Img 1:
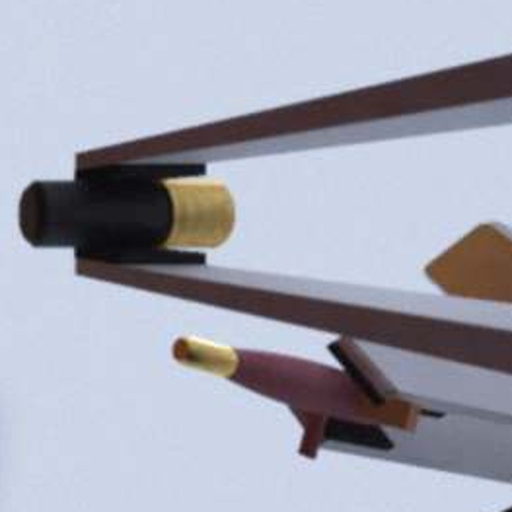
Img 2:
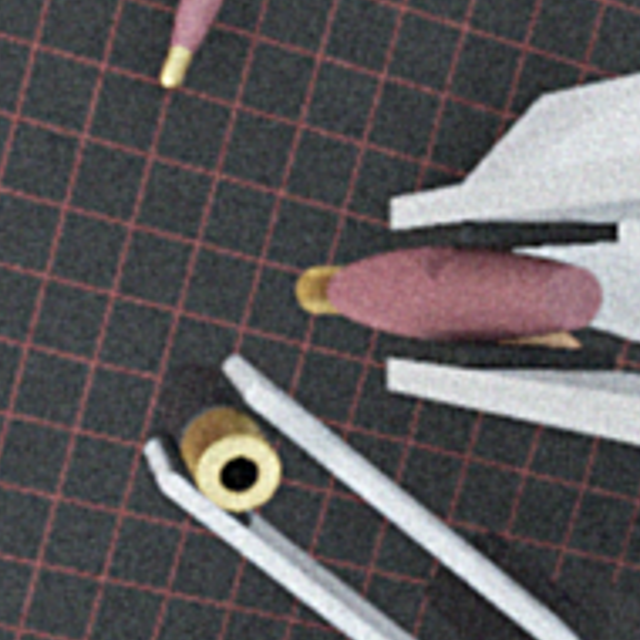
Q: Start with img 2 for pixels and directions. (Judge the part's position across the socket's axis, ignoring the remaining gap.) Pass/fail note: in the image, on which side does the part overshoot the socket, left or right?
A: Right

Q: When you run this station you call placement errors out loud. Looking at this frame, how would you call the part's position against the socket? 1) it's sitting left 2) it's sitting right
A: 2

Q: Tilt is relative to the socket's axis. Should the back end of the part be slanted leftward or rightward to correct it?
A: It should be slanted leftward.

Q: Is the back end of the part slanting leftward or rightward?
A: It slants rightward.

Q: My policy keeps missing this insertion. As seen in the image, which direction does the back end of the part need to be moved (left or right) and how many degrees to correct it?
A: Left, 7 degrees

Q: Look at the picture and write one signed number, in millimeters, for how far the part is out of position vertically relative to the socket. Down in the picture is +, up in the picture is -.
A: -28.1 mm

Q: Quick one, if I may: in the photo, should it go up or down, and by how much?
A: Down, 28.1 mm

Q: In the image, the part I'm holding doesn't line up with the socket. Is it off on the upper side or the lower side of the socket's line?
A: upper

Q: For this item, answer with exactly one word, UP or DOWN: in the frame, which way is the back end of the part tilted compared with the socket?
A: UP

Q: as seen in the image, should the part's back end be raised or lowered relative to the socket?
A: it should be lowered.

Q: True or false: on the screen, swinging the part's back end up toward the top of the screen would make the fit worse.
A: True
